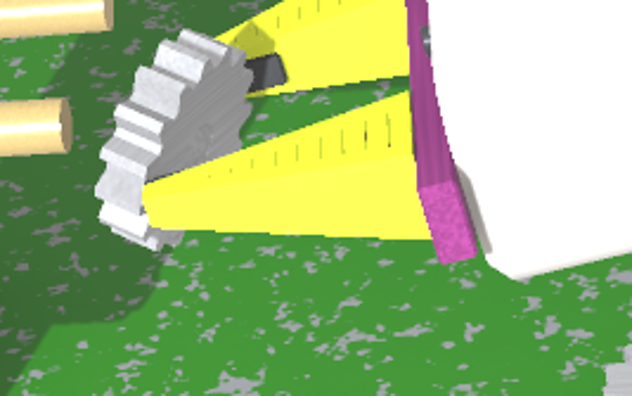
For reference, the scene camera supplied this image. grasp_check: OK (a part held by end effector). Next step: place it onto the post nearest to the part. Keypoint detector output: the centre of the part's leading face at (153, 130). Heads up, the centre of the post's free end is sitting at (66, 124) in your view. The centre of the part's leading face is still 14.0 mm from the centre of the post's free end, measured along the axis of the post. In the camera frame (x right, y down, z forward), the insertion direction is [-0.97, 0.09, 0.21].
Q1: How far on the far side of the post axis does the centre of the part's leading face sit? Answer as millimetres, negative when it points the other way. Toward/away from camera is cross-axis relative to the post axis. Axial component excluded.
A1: 2.8

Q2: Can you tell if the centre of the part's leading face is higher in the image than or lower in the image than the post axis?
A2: Lower

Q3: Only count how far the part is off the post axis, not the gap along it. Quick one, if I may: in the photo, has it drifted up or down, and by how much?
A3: Down, 1.8 mm

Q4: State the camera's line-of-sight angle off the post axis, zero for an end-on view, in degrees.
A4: 77

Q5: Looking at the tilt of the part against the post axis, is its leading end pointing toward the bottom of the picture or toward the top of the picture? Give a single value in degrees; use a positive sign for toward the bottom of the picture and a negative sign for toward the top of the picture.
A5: -25

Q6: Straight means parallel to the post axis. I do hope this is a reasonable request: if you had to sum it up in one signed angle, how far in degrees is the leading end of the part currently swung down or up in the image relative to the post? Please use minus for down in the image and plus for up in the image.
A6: +25°

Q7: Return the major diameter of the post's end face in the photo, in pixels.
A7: 54

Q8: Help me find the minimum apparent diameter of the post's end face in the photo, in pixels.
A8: 13

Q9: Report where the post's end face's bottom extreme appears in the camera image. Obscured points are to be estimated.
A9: (67, 152)

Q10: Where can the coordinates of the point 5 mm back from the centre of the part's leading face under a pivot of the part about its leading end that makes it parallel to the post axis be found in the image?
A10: (183, 128)

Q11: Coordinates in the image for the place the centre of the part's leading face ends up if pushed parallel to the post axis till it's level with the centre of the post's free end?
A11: (70, 135)

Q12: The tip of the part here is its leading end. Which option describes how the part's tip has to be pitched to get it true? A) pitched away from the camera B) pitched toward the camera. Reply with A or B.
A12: B

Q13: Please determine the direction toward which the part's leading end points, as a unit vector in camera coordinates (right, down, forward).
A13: [-0.84, -0.32, 0.44]

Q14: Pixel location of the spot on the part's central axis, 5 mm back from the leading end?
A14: (179, 141)
